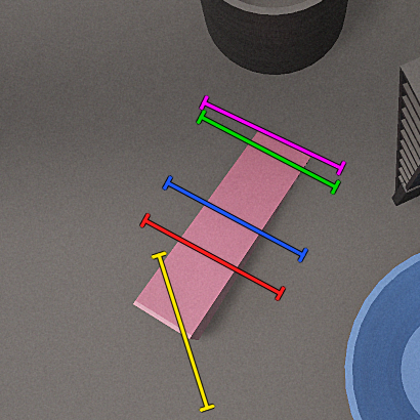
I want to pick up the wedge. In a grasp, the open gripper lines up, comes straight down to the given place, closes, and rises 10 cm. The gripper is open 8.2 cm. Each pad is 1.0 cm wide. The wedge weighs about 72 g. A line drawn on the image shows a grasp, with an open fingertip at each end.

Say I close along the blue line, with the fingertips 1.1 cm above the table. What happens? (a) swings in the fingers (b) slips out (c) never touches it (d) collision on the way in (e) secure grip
e
